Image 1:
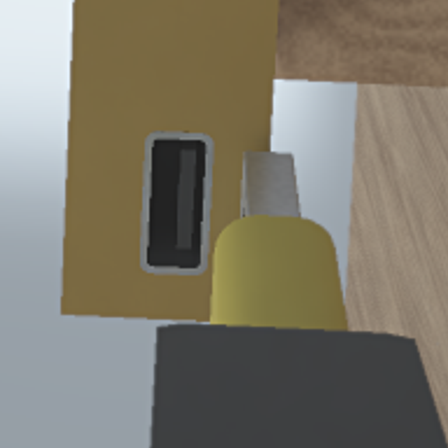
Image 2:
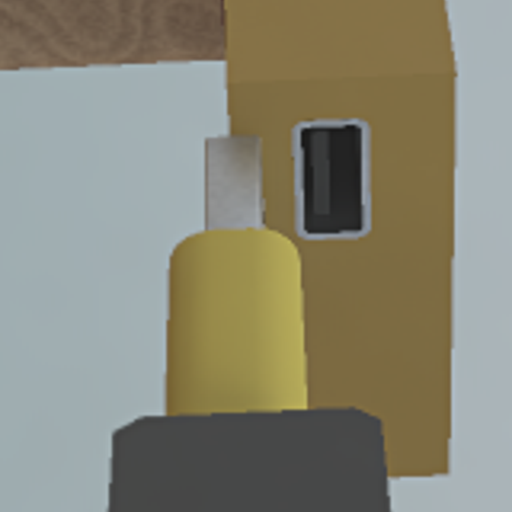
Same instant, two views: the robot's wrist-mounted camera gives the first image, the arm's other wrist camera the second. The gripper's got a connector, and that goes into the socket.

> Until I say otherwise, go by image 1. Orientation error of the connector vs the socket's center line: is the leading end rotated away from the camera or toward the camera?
Toward
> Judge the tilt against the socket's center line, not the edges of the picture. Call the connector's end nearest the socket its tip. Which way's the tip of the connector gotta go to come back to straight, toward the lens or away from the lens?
Away
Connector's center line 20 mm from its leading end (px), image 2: (237, 377)
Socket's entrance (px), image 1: (176, 203)
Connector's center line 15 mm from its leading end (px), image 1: (273, 317)
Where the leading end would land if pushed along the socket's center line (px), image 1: (264, 207)
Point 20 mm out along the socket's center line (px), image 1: (173, 333)
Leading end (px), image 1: (264, 210)
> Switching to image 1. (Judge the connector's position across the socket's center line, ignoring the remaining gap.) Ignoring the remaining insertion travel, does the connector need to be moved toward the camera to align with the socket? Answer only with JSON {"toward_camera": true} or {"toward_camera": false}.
{"toward_camera": true}
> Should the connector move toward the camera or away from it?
toward
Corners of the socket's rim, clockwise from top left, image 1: (152, 137), (206, 140), (200, 268), (146, 265)
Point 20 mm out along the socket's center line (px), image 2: (347, 378)
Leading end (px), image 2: (235, 190)
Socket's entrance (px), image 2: (332, 180)
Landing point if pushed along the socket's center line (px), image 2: (235, 185)
